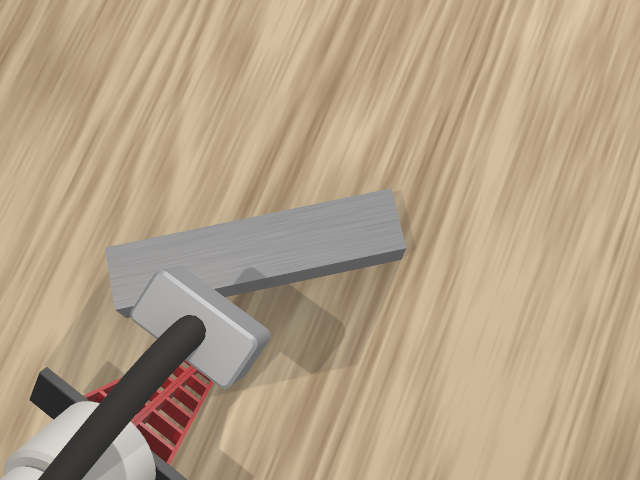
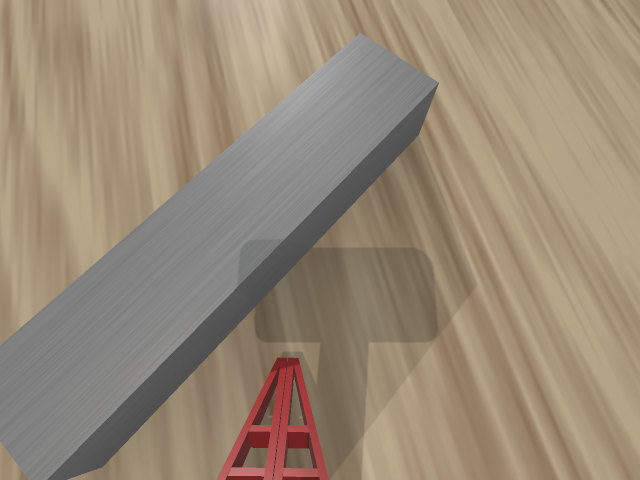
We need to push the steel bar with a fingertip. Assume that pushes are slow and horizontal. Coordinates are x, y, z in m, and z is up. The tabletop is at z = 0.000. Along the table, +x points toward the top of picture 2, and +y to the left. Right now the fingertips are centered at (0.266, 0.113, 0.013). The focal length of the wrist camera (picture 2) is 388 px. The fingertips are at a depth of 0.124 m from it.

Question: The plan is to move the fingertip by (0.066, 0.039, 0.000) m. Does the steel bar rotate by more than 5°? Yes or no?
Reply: Yes
